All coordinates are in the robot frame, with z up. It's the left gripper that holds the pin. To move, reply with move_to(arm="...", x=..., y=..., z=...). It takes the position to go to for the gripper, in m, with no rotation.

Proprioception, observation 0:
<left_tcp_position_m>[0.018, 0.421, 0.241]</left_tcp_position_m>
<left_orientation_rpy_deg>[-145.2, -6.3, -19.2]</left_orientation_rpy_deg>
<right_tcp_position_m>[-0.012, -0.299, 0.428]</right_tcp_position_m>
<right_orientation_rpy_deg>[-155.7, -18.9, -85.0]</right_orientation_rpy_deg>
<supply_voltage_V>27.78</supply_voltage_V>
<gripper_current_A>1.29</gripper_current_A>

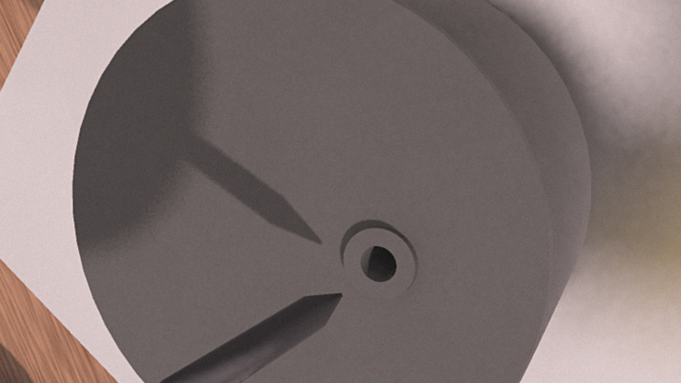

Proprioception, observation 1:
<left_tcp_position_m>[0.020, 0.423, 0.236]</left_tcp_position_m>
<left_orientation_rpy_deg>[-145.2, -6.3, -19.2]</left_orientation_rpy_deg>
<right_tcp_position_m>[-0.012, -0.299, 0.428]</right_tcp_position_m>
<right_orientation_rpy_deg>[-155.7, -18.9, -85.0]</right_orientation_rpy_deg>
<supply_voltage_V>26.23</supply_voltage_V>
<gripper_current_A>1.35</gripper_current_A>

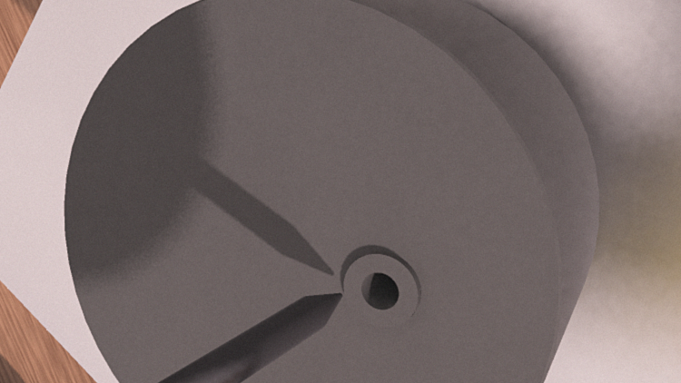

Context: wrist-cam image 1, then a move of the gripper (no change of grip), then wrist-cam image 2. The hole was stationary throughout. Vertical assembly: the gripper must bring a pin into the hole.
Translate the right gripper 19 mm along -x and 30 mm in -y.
move_to(arm="right", x=-0.031, y=-0.329, z=0.428)
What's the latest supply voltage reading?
26.23 V
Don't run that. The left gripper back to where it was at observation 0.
move_to(arm="left", x=0.018, y=0.421, z=0.241)
